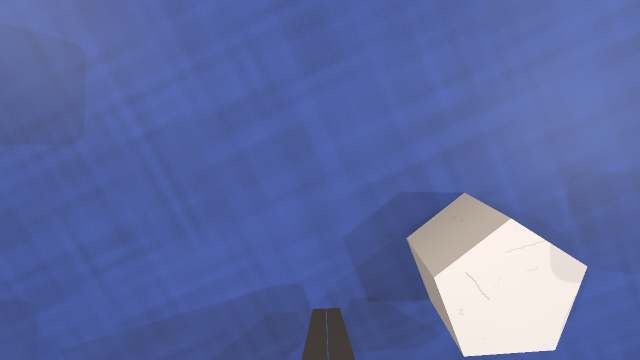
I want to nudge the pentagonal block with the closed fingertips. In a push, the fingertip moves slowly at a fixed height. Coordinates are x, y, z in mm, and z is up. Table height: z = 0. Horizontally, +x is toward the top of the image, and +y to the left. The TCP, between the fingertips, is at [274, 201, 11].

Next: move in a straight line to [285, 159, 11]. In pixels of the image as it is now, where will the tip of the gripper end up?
[481, 288]

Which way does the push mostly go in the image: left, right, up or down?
right

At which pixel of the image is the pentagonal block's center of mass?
[484, 270]

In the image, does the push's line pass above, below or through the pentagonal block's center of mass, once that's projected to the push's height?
Below it

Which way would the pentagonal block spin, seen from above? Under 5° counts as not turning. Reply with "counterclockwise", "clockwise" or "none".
counterclockwise

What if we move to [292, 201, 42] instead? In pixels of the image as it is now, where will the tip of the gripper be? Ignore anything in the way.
[330, 328]

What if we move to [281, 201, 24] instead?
[328, 327]

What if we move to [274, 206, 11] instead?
[308, 324]
